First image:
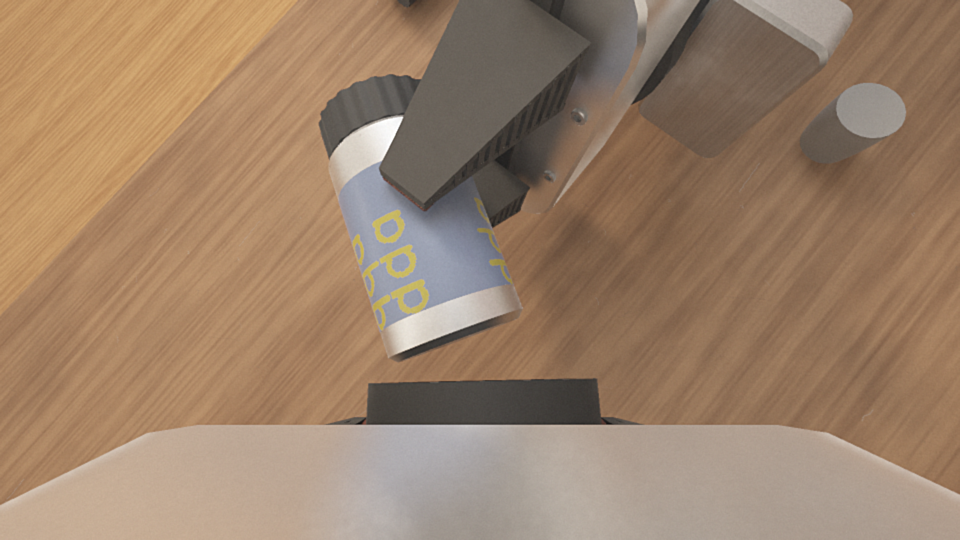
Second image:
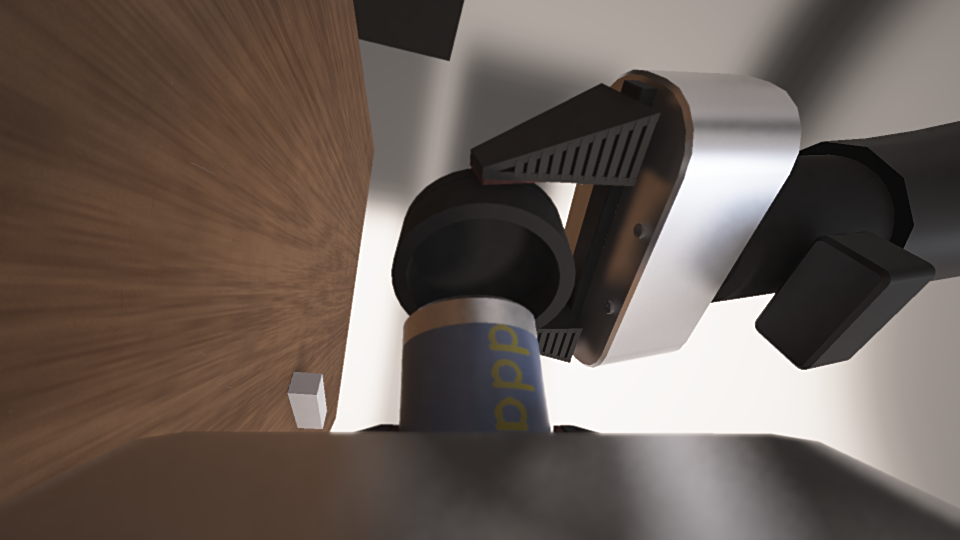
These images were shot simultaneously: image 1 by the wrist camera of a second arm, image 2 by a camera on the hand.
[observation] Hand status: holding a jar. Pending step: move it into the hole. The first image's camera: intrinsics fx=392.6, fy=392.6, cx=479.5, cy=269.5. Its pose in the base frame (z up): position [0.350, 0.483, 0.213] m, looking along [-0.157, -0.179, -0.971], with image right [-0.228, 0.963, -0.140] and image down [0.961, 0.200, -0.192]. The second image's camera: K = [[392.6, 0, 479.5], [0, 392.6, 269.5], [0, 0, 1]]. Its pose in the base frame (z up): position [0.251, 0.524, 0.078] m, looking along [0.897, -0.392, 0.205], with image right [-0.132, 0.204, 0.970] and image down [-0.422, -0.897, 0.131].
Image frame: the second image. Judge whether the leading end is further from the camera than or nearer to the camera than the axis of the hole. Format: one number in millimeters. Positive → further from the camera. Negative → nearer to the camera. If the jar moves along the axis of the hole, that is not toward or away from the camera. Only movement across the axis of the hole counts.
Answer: 6.0

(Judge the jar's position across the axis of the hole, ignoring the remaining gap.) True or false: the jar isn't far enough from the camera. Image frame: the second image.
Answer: False

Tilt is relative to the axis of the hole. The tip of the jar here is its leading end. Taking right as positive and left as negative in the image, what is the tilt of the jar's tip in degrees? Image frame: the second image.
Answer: -4°

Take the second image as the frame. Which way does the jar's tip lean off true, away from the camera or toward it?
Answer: Toward

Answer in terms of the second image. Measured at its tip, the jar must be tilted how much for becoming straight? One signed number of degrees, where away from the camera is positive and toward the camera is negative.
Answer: +19°

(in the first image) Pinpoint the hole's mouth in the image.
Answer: (482, 380)

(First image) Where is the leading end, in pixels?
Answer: (459, 340)

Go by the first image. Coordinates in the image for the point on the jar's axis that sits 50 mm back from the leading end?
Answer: (404, 182)

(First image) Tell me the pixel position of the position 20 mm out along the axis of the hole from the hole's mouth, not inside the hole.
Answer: (481, 306)

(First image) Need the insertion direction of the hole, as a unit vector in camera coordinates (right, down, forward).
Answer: [0.02, 0.96, -0.27]

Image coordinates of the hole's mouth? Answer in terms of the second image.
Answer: (483, 283)

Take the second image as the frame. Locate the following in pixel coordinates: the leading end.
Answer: (469, 322)

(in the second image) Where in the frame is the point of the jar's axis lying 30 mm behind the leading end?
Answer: (474, 424)

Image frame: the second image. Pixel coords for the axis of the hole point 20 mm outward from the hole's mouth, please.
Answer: (484, 330)

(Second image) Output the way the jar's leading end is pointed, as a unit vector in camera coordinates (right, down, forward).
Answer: [-0.07, -0.85, 0.52]

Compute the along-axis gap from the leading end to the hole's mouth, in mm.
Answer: 11.2 mm

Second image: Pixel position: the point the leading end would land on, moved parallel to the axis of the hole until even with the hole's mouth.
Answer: (469, 297)

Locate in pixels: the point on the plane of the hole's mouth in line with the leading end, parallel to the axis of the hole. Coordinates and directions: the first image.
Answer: (459, 381)

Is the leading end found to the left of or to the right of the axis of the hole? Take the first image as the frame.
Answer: left

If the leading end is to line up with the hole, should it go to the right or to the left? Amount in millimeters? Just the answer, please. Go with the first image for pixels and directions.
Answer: right, 6.2 mm
